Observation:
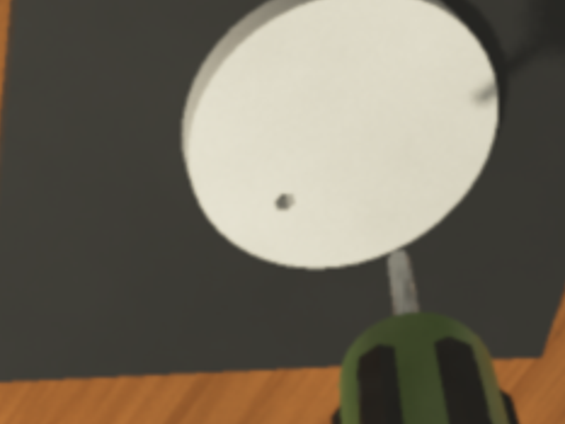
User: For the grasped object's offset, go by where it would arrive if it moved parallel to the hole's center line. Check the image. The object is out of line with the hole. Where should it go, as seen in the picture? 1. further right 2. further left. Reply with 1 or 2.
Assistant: 2
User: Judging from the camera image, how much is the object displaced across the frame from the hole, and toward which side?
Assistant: 12 mm toward the right
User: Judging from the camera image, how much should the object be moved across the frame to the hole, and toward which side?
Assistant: 12 mm toward the left
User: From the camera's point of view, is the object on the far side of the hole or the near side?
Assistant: The near side
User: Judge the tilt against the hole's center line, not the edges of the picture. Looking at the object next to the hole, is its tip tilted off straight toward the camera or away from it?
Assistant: Its tip is tilted off away from the camera.
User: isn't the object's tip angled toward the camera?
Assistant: no
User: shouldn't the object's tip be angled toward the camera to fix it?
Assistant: yes
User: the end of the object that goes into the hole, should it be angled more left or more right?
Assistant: left
